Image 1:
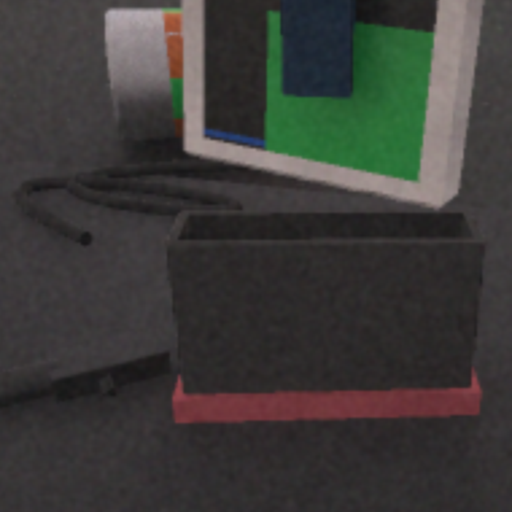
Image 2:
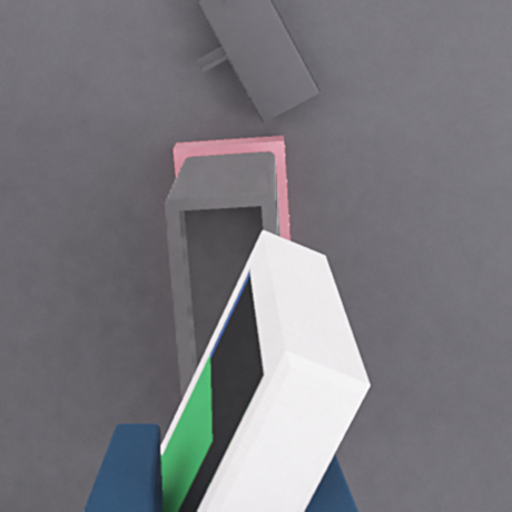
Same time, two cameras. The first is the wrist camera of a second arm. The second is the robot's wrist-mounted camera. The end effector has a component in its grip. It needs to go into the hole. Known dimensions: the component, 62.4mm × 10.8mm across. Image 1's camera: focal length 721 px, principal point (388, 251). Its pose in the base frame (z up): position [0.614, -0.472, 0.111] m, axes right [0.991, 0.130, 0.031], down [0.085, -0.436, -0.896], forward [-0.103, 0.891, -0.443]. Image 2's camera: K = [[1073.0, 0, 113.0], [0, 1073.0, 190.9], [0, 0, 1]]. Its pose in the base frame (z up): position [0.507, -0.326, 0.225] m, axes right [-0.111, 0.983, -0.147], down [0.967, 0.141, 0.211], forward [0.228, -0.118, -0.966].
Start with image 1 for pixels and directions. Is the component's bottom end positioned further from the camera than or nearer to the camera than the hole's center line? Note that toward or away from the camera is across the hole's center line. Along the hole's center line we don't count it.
nearer
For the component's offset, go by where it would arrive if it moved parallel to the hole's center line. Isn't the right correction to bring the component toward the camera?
No
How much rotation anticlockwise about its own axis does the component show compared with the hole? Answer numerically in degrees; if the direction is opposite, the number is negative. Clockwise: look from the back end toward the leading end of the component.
-28
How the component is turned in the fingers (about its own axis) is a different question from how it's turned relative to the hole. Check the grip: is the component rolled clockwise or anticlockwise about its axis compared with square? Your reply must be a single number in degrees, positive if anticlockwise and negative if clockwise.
-25
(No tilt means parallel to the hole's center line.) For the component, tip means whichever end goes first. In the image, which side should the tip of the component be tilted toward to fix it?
Right
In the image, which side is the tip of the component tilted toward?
Left
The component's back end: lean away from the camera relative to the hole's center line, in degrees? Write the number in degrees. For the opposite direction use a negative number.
4
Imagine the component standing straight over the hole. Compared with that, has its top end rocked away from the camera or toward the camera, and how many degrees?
Away from the camera, 4 degrees.
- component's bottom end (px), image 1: (316, 176)
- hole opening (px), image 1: (328, 225)
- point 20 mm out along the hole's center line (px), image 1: (327, 142)
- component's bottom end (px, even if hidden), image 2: (215, 402)
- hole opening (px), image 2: (233, 386)
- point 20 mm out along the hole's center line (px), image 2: (228, 433)
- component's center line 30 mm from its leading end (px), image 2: (218, 498)
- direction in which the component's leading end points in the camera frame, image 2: [0.08, -0.27, 0.96]
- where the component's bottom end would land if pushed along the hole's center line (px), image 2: (219, 373)
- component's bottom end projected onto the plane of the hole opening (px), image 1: (317, 229)
